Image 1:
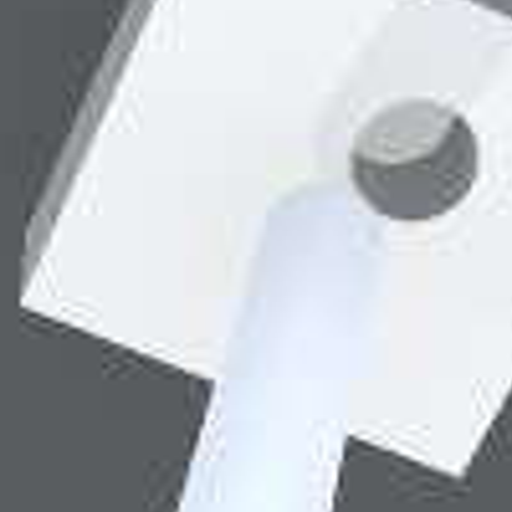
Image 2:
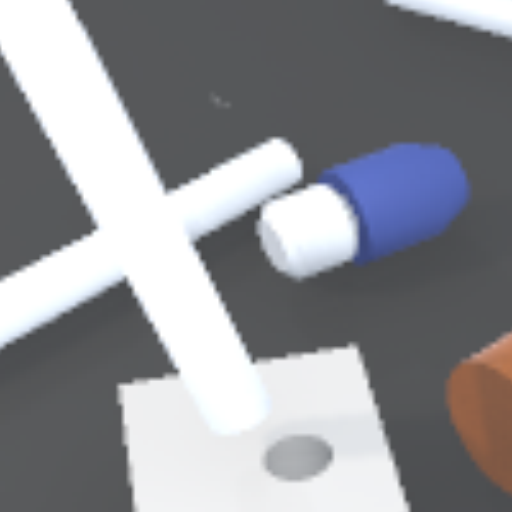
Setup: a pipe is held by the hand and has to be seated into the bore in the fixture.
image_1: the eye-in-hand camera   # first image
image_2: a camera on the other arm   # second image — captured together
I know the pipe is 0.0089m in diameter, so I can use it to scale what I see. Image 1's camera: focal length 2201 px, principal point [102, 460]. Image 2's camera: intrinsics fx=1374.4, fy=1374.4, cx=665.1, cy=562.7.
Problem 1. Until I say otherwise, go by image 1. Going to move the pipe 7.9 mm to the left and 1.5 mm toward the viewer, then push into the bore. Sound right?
No. That move goes the wrong way. Tilt the pipe's back end 14° to the right and 5° toward the viewer, pivoting on its tip. Shift the pipe 7.9 mm to the right and 1.5 mm toward the viewer. Then guide it straight in.

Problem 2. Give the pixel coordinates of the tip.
[322, 238]

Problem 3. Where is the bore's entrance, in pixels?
[414, 161]

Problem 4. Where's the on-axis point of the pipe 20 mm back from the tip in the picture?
[284, 392]

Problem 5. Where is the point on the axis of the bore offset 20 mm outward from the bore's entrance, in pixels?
[451, 265]

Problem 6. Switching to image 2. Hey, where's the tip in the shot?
[240, 413]

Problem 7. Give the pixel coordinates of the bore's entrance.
[298, 457]

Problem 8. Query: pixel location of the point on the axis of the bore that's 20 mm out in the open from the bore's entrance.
[276, 342]

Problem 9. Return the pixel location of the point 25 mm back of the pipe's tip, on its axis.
[158, 258]

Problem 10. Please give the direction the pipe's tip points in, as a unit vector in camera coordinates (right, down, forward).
[0.20, 0.70, 0.69]

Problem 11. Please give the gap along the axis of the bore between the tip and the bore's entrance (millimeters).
5.5

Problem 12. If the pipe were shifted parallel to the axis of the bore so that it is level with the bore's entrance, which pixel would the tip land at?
[246, 442]

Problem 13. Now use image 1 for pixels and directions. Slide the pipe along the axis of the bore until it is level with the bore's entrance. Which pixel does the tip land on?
[316, 211]
